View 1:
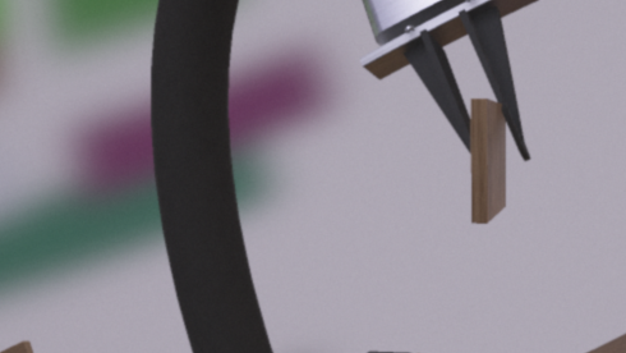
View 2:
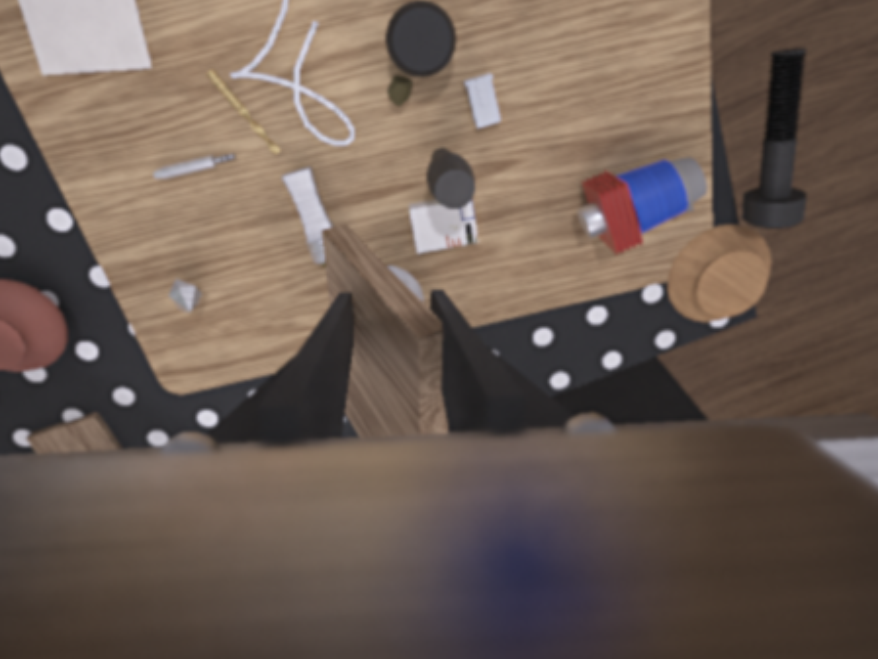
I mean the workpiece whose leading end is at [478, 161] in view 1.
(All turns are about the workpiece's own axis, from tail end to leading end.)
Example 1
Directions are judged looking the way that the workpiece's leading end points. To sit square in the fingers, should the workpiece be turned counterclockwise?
no
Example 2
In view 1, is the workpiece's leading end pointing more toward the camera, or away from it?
toward
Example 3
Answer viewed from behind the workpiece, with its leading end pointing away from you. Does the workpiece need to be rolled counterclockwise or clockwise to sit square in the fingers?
clockwise
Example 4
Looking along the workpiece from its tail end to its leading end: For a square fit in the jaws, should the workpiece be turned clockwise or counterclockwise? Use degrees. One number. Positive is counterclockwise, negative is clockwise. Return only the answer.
-25.0
